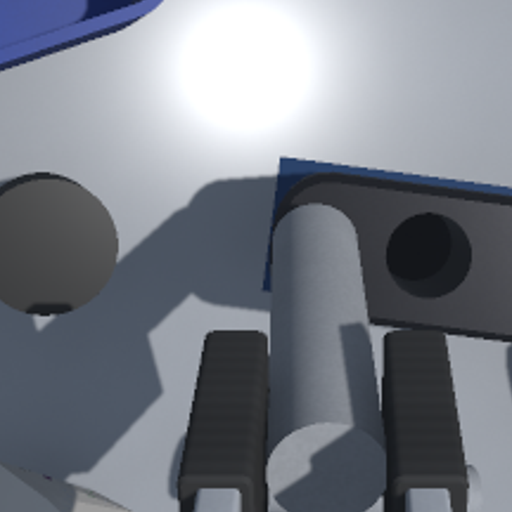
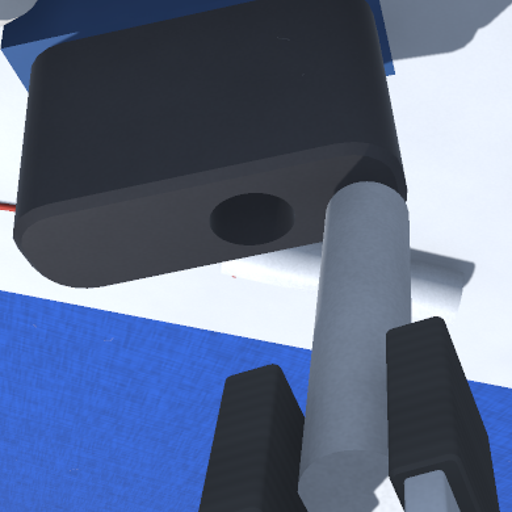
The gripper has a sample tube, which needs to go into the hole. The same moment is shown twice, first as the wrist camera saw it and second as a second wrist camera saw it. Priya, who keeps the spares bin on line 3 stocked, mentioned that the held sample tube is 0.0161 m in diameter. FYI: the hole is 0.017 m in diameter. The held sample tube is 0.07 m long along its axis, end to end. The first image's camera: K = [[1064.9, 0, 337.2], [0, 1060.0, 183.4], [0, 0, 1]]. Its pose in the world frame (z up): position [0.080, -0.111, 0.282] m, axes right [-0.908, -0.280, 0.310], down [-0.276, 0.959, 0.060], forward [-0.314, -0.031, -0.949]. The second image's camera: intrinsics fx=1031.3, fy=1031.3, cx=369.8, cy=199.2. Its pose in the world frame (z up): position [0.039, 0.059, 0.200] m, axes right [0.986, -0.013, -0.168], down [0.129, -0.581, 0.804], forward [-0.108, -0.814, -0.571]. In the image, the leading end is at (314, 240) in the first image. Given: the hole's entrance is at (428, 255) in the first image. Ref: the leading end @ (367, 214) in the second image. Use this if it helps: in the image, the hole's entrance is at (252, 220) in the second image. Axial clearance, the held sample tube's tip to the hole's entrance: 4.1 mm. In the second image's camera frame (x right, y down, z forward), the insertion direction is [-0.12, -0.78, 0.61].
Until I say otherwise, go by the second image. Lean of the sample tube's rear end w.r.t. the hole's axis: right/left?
Left
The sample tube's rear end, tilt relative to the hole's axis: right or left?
Left
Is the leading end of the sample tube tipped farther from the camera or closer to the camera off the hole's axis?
Farther
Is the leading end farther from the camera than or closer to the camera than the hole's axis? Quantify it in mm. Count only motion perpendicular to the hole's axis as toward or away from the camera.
3.0 mm closer
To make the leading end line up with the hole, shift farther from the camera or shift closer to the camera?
Farther
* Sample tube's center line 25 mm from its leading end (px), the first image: (318, 304)
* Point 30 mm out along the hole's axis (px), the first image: (447, 271)
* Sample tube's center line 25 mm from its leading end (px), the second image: (364, 292)
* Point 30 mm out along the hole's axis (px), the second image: (261, 352)
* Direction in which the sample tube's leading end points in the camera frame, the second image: [0.02, -0.52, 0.85]
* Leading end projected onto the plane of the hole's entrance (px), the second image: (364, 198)
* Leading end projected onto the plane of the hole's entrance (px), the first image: (314, 238)
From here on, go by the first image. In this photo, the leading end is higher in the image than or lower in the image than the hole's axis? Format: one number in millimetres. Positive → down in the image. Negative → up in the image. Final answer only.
-3.4
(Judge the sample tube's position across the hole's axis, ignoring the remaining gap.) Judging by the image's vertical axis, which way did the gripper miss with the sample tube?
Up
